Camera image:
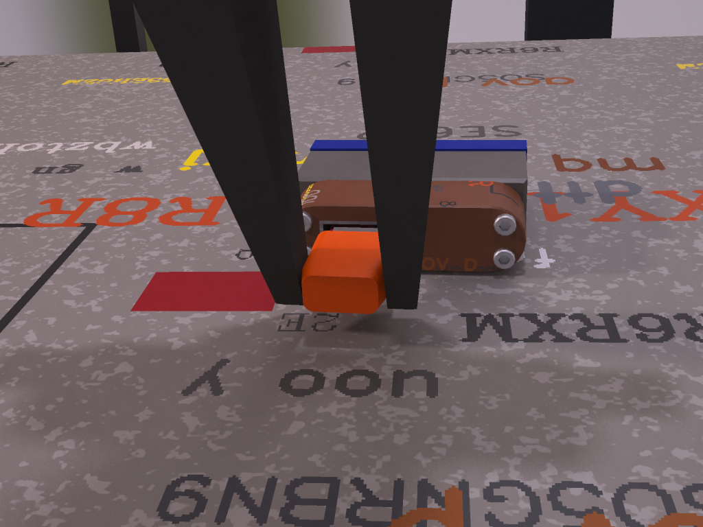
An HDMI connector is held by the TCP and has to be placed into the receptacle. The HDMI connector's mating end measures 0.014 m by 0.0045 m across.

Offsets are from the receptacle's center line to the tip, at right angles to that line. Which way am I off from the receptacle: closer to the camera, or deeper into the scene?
Closer to the camera.
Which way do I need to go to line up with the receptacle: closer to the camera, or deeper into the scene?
Deeper into the scene.
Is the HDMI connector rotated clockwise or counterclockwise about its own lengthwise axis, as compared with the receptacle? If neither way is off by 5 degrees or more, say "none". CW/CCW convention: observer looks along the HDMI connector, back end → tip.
none
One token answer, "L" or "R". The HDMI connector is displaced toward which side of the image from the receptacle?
R
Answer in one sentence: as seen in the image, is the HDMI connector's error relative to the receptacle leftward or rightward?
Its error is rightward.
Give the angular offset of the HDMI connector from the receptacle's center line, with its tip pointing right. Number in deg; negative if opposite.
0
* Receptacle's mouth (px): [350, 233]
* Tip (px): [361, 235]
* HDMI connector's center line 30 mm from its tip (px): [342, 287]
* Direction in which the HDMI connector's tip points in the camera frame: [0.15, -0.42, 0.89]
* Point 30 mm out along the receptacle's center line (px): [330, 282]
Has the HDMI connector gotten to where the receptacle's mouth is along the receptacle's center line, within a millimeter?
No
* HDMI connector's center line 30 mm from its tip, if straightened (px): [342, 287]
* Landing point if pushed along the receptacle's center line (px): [365, 225]
